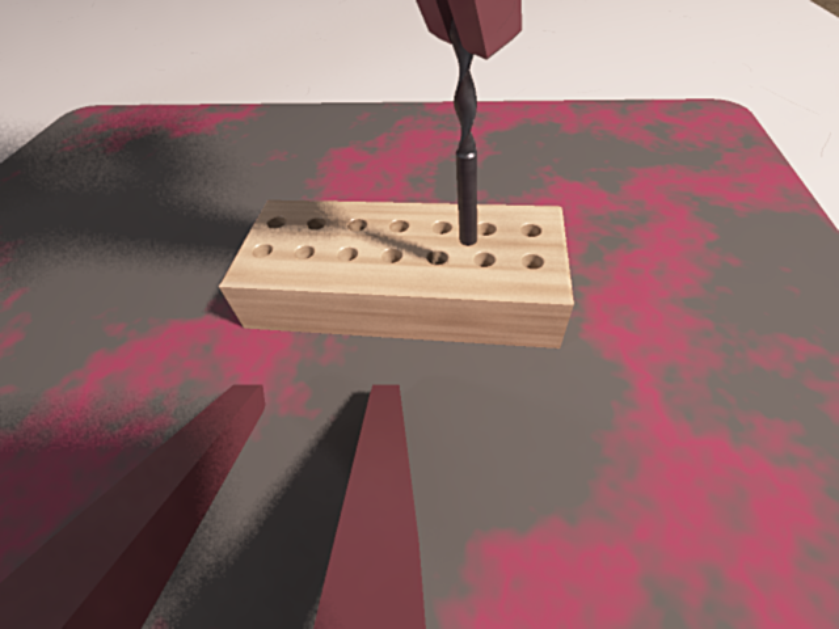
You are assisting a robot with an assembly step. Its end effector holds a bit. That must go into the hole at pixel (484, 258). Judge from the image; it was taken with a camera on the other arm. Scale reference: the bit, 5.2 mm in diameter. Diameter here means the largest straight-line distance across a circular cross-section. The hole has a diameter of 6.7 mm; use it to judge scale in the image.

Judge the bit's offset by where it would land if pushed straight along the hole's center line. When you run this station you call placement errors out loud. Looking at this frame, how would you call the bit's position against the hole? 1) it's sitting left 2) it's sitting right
1
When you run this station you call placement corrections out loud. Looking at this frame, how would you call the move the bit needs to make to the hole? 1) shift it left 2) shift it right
2
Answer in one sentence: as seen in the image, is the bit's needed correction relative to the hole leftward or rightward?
Its needed correction is rightward.
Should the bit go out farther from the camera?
Yes
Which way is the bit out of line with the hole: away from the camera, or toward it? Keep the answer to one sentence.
It is out of line toward the camera.
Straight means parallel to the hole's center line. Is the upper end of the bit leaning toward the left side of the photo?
Yes
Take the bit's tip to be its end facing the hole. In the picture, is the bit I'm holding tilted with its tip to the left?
No
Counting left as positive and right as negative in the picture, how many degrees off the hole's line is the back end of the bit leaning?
2.1°
